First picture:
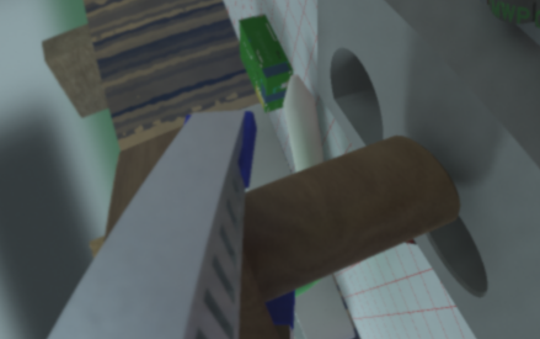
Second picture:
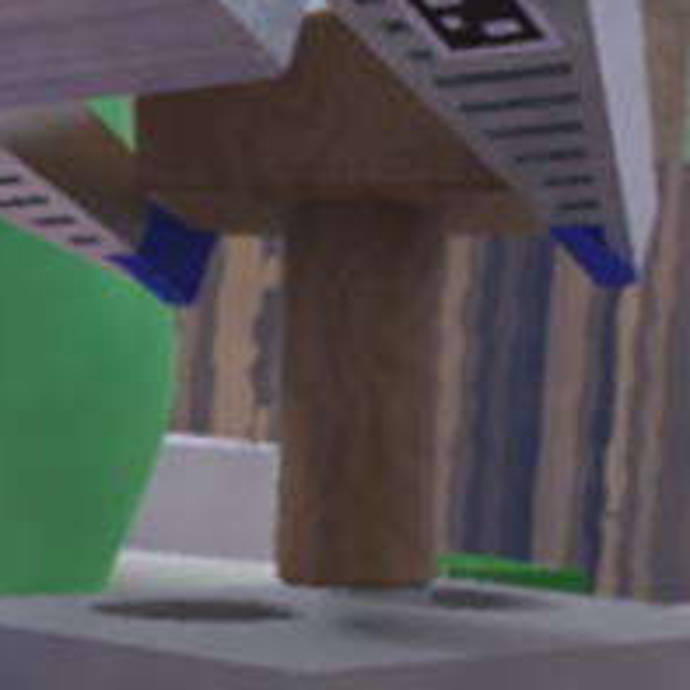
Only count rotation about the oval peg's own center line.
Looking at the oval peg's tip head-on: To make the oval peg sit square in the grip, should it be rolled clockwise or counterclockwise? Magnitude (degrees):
counterclockwise, 30°
